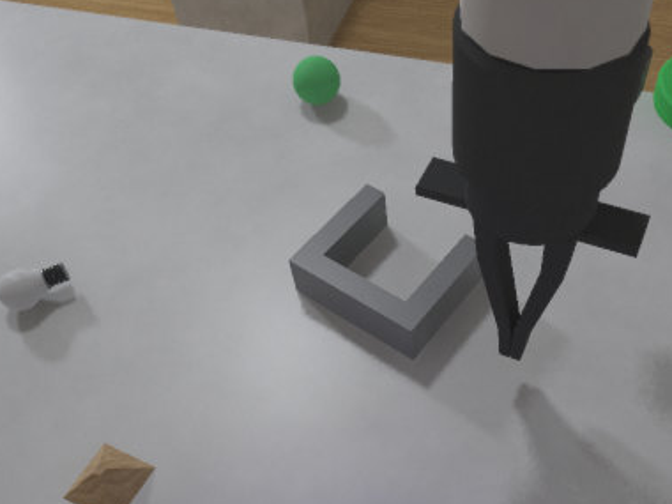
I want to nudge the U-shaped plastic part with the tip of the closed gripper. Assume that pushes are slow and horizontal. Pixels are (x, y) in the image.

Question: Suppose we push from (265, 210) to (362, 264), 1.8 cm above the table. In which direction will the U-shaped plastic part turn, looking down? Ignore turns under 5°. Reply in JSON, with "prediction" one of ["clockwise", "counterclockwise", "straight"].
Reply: {"prediction": "straight"}
